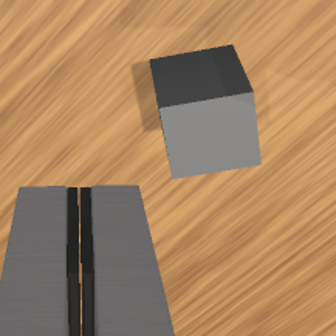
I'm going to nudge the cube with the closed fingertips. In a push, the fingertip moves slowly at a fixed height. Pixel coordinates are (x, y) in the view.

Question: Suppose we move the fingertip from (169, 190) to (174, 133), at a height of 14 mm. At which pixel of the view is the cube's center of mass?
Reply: (203, 110)

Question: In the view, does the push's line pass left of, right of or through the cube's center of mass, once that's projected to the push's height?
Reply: Left of it

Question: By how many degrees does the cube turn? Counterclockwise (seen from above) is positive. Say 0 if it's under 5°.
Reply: -13
